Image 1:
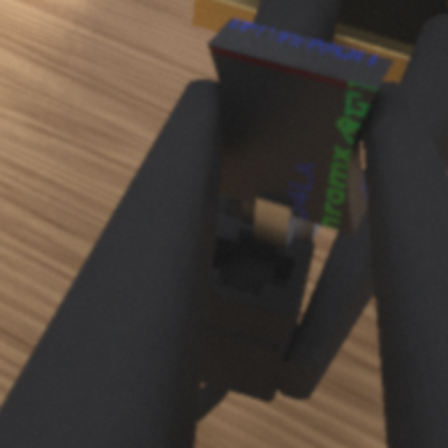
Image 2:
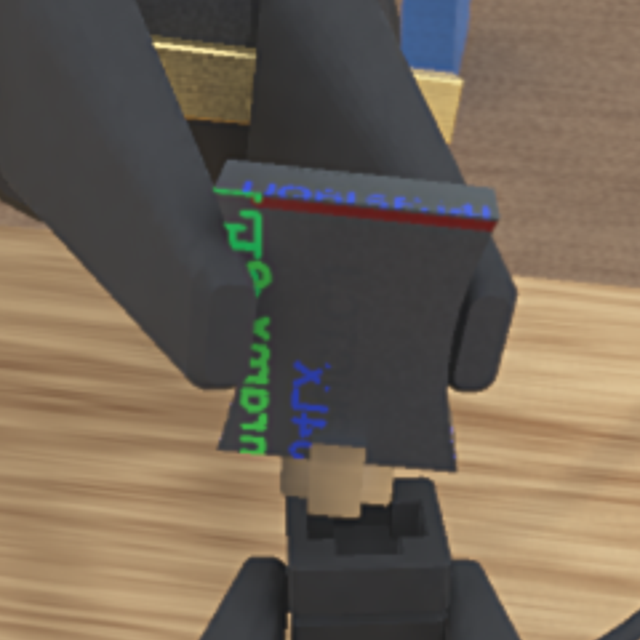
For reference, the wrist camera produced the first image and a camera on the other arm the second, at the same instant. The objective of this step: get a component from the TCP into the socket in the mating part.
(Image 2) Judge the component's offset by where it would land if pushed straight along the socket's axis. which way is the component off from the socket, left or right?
left

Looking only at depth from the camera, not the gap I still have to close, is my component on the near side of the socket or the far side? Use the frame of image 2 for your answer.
It's on the near side.

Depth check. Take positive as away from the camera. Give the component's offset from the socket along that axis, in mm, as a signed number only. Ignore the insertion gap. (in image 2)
-3.8

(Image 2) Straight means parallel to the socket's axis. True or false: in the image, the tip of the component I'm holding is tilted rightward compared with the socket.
False

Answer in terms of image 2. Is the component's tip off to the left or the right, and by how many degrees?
The left, 4°

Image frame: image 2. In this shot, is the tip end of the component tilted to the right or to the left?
It's tilted to the left.

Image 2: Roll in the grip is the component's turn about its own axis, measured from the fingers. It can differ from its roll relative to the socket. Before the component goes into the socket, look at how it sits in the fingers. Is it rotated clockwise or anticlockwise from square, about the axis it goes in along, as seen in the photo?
It's rotated clockwise from square.

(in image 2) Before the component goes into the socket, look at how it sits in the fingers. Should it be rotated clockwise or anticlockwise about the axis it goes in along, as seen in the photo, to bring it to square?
It should be rotated anticlockwise.

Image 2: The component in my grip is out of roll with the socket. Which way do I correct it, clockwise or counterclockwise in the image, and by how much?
Counterclockwise, by 7°.
